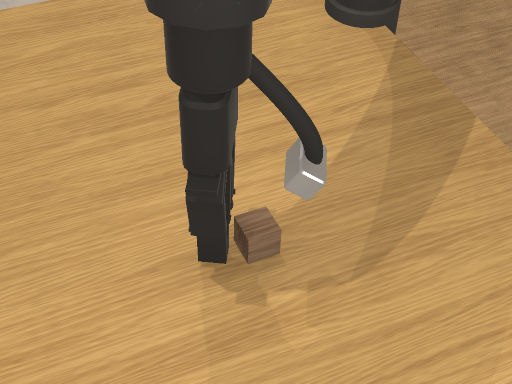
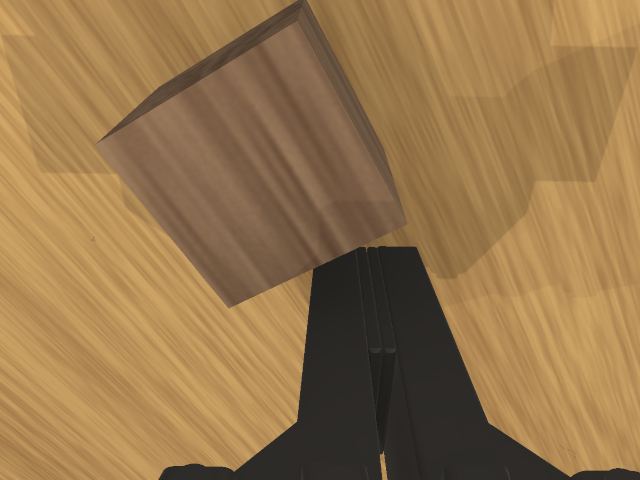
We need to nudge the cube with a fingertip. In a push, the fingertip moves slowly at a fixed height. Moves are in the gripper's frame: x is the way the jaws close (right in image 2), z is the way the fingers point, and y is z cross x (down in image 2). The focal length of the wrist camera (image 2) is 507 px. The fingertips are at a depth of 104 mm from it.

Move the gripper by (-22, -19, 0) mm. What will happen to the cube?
It slides, and turns clockwise by about 30° (seen from above).
